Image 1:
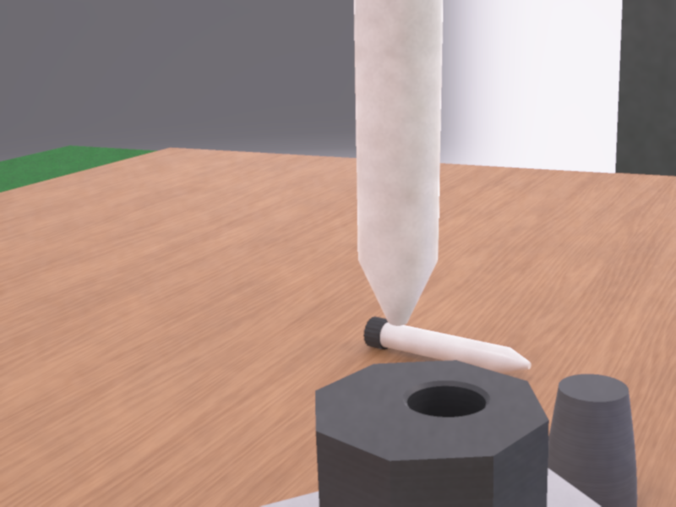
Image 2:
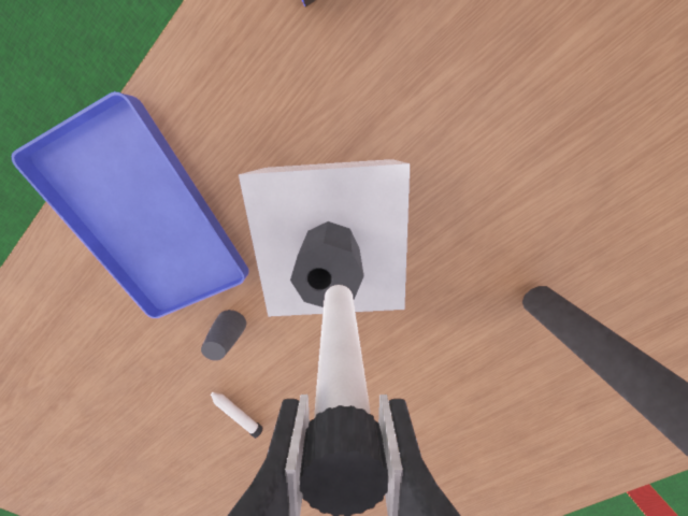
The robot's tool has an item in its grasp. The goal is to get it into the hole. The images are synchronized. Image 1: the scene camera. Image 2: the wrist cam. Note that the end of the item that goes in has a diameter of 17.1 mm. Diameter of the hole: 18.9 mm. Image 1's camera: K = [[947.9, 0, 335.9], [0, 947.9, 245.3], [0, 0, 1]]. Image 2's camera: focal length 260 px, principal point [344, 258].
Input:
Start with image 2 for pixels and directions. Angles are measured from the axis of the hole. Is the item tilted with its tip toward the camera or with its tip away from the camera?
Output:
It's tilted 7° with its tip away from the camera.
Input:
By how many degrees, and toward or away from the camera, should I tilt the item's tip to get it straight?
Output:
7 degrees, toward the camera.
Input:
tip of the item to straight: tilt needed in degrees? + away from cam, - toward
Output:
-7°
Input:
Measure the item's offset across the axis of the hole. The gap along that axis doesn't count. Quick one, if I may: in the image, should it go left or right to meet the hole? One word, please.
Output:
left
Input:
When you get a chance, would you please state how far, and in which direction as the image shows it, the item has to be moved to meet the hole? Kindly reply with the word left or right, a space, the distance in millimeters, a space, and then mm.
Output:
left 14.1 mm
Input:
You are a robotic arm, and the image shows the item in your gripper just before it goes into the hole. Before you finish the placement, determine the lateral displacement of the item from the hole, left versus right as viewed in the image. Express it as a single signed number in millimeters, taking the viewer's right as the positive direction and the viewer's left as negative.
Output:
+14.1 mm
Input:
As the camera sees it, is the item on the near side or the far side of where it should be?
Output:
the near side
